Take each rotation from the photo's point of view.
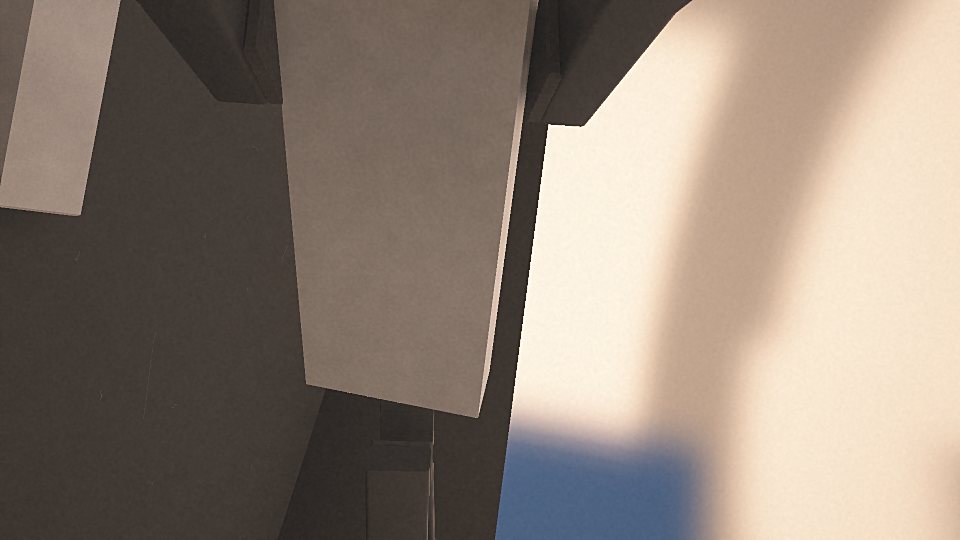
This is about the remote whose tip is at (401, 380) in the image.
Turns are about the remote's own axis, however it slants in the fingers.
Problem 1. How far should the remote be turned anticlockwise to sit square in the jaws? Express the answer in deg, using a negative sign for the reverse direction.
16

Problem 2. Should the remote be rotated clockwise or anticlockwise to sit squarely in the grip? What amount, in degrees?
Anticlockwise, 16 degrees
